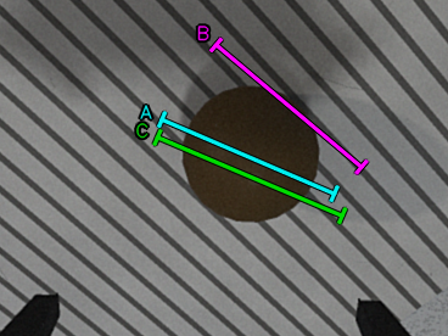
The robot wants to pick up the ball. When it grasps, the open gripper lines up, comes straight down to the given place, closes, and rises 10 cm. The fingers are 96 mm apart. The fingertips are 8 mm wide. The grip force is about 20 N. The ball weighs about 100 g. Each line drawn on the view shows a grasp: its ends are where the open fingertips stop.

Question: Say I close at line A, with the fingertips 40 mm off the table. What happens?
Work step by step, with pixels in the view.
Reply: Open fingertips: (161, 119) and (334, 193)
Way in: clear.
The fingers overlap it by 30 mm from their tips.
Width at the pads: 67 mm
Once gripped, the pads press on it about 10° from head-on.
Weight: about 100 g
Center of mass: (250, 154), 1 mm horizontally from the middle of where it's gripped
The pads can hold that.
Answer: It's held firmly, and lifts cleanly.
